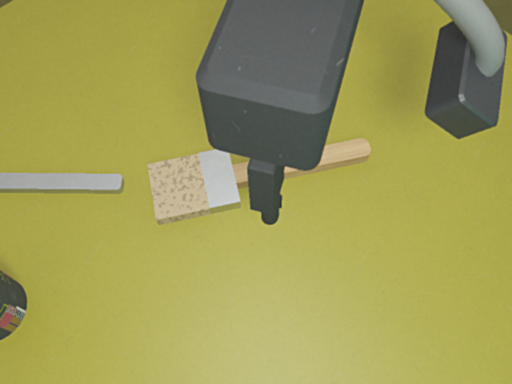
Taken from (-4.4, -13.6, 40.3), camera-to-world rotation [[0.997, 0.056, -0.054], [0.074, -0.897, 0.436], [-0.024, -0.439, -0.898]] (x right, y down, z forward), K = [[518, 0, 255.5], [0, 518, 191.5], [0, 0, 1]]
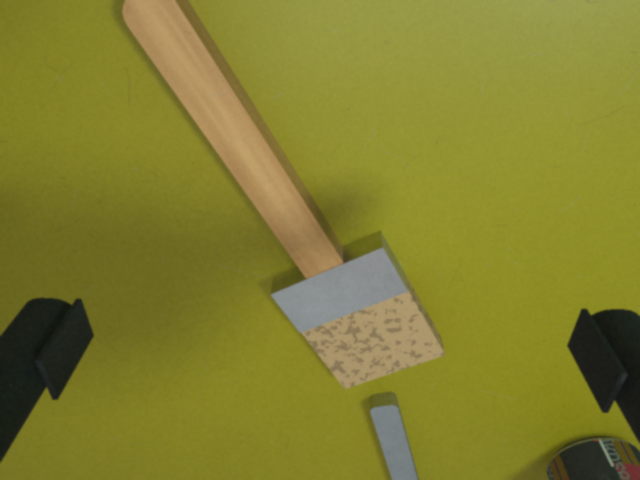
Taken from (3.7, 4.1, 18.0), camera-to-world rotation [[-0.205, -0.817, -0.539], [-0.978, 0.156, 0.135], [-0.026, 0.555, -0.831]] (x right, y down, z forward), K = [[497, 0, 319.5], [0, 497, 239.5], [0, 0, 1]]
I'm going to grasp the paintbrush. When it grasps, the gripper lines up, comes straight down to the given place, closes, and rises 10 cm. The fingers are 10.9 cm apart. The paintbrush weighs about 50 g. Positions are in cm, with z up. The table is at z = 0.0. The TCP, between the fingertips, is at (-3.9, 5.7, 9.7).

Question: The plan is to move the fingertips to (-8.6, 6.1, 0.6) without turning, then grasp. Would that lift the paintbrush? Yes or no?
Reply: Yes

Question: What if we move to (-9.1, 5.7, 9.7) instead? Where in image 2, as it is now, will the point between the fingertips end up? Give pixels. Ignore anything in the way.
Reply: (364, 456)

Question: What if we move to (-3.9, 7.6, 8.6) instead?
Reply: (256, 301)
